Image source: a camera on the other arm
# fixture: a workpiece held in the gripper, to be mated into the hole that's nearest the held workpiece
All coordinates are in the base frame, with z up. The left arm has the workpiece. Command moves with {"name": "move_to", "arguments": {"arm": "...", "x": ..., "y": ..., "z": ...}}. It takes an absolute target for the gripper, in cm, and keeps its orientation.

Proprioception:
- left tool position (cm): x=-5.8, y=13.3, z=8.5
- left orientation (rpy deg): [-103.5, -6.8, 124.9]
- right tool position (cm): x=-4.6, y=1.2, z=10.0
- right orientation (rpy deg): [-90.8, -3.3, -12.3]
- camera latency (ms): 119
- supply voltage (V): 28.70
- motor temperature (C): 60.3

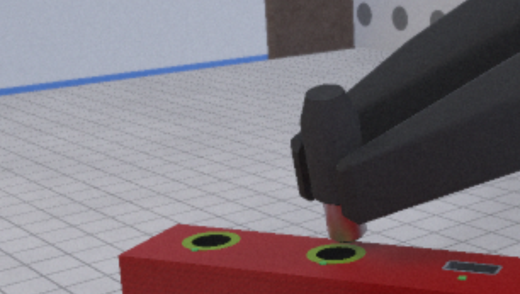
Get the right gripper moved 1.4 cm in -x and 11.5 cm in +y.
{"name": "move_to", "arguments": {"arm": "right", "x": -6.0, "y": 12.7, "z": 10.0}}
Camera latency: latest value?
119 ms
